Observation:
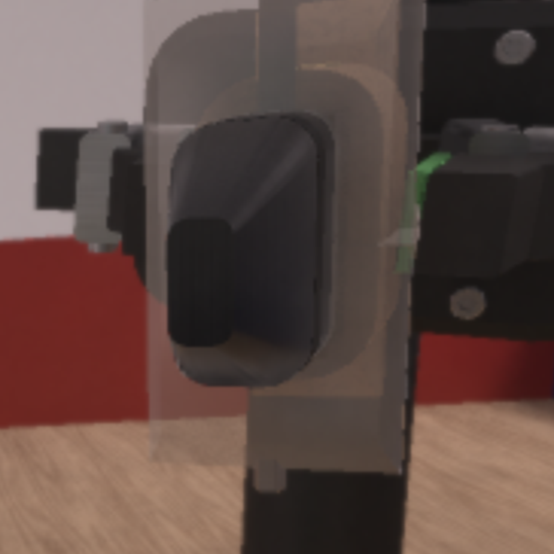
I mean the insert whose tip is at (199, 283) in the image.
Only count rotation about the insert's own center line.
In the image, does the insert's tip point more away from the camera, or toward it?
toward

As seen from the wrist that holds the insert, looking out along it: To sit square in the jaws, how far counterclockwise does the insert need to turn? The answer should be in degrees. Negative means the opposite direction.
6

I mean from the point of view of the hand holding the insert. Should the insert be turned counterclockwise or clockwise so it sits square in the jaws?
counterclockwise

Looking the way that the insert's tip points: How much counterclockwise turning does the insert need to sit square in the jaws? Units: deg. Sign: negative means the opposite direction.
6

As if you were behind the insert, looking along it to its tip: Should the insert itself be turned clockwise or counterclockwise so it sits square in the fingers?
counterclockwise
